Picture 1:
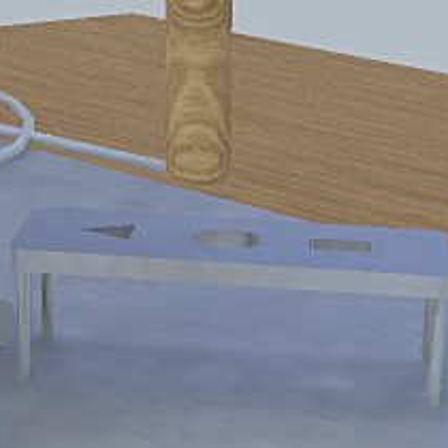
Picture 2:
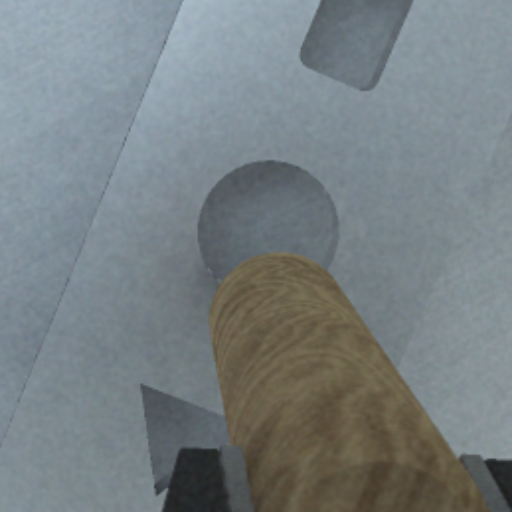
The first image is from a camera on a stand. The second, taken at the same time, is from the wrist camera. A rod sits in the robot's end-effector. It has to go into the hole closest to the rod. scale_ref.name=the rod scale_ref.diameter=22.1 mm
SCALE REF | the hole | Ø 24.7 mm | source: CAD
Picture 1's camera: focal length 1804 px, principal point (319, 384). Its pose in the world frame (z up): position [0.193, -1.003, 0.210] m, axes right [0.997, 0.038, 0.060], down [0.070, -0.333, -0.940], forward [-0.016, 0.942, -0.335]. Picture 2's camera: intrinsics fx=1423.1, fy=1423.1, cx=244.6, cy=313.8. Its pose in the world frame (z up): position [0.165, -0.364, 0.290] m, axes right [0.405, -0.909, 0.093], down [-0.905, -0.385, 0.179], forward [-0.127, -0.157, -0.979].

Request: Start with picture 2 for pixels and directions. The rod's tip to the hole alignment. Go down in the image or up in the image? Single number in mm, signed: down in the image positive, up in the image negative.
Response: -11

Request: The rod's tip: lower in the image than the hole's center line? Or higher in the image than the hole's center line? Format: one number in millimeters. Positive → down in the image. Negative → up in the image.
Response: 11

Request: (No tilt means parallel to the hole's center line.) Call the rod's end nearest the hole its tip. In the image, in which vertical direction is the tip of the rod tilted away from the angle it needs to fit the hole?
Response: Up

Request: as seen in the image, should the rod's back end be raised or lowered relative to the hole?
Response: it should be raised.

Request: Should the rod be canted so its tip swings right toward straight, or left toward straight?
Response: Left

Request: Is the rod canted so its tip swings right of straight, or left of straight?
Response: Right
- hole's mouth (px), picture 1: (227, 238)
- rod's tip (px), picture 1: (198, 180)
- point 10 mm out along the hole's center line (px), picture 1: (229, 210)
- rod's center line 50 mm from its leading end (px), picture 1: (198, 31)
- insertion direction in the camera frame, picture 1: [-0.06, 0.94, 0.34]
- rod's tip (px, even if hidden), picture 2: (277, 318)
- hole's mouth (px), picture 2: (268, 232)
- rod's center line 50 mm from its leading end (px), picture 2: (311, 401)
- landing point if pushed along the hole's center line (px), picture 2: (263, 296)
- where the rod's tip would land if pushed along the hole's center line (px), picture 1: (195, 238)

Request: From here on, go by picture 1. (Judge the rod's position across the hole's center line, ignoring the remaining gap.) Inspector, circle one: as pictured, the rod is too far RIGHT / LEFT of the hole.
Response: Left

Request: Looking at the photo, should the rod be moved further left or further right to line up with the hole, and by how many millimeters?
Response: Further right, 11 mm

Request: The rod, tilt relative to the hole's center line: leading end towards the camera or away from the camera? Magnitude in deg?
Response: towards, 1°
